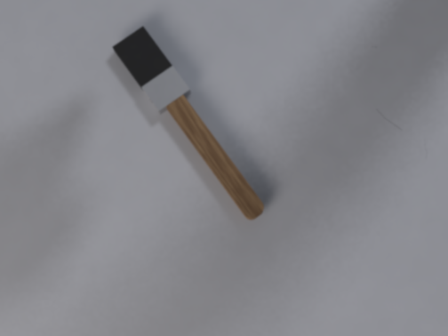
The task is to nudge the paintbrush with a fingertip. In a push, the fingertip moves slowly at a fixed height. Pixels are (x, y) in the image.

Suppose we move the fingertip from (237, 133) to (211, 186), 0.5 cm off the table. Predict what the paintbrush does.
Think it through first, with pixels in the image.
In the image, it goes mostly down.
The center of mass is at (183, 112).
The push's line passes right of the center of mass.
Pushing down, right of the center of mass, turns it clockwise.
Answer: It slides, and turns clockwise by about 15° (seen from above).
